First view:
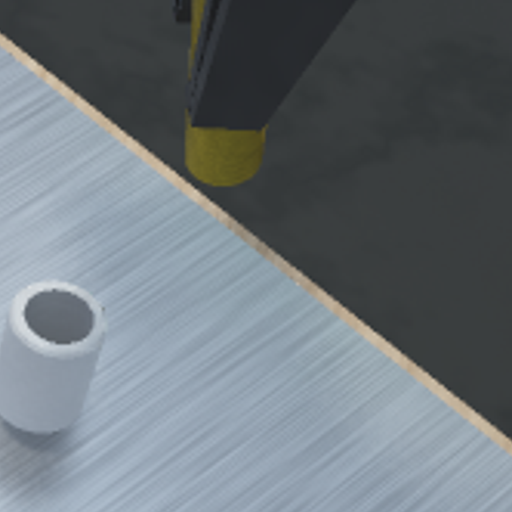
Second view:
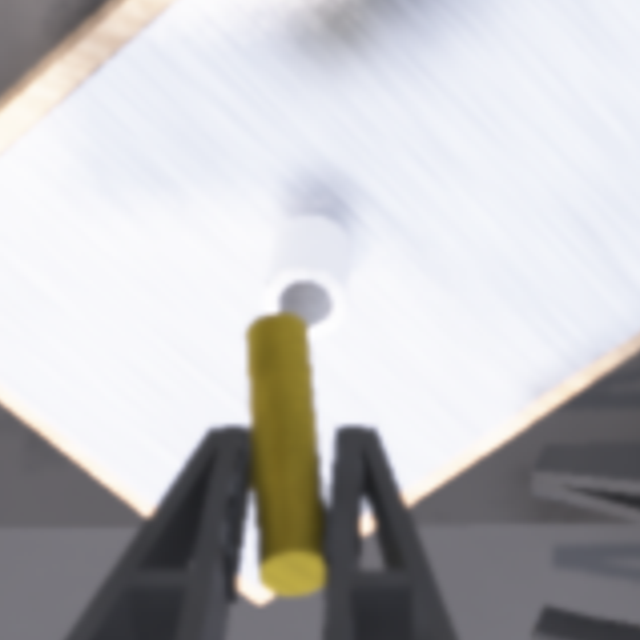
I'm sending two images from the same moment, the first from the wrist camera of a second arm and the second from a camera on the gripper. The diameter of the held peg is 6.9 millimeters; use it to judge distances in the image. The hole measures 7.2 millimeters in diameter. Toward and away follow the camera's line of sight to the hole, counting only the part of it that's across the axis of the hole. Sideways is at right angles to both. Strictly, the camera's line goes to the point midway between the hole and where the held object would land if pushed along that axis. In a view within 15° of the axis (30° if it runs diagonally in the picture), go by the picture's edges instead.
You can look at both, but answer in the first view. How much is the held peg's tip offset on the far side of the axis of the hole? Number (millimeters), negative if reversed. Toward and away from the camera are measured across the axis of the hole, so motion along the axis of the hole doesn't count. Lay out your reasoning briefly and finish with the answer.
The first view: tip at (223, 155), hole at (59, 316)
The second view: tip at (277, 334), hole at (305, 304)
Let g be the gap along the axis, d the offset away from the first view's camera, and s the offset to the right in the first view
s ≈ 10.1 mm
In the first view it looks 17.8 mm out along the axis: 0.66 g + 0.75 d - 0.03 s = 17.8
In the second view it looks -2.5 mm across the axis (right is positive): -0.98 d + 0.17 s = -2.5
Solving: g = 22.5 mm, d = 4.3 mm
Final answer: 4.3
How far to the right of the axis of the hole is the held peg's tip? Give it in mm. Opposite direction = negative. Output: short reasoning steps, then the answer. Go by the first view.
Tip at (223, 155), hole at (59, 316)
Gap along the axis ≈ 22.5 mm
Pushed straight in, it lands at (165, 314)
Its miss has a component of 101.1 px right
Scale that way ≈ 10.05 px/mm
Offset = 101.1 / 10.05 = 10.1 mm
Final answer: 10.1
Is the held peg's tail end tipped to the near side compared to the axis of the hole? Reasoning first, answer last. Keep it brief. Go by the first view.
Tip at (223, 155)
10 mm back along its center line: (229, 83)
If it were straight, that would be at (253, 72)
The difference has a component of 14.0 px to the near side
At about 7.8 px/mm, that's 14.0 / 7.8 = 1.8 mm
Its tail end leans asin(1.8 / 10) = 10° that way, so its tip points to the far side
Final answer: yes
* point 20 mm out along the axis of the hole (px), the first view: (99, 176)
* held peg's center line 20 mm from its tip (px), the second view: (287, 480)
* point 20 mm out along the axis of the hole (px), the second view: (293, 402)
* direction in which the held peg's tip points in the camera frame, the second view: [-0.12, -0.72, 0.69]
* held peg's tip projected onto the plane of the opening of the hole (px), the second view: (292, 226)
